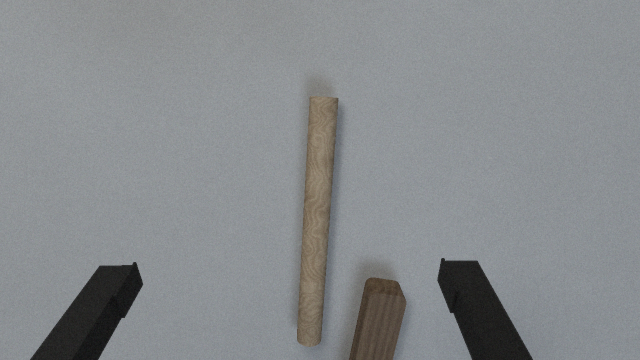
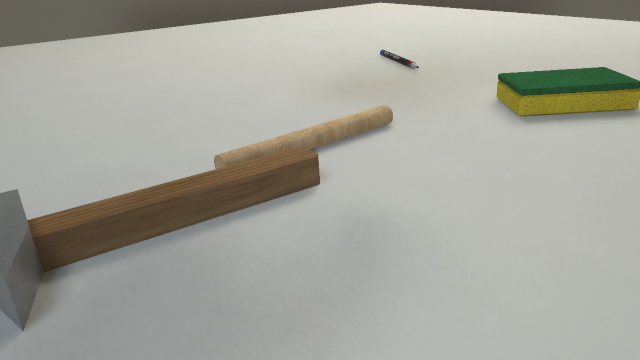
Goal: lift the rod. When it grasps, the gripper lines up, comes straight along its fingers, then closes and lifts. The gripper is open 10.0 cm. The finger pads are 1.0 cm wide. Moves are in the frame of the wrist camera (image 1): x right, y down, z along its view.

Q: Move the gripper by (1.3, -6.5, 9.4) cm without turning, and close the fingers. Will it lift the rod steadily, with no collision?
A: No.

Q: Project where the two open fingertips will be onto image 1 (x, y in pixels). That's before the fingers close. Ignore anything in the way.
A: (240, 122) and (410, 120)

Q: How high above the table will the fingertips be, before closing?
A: 1.8 cm
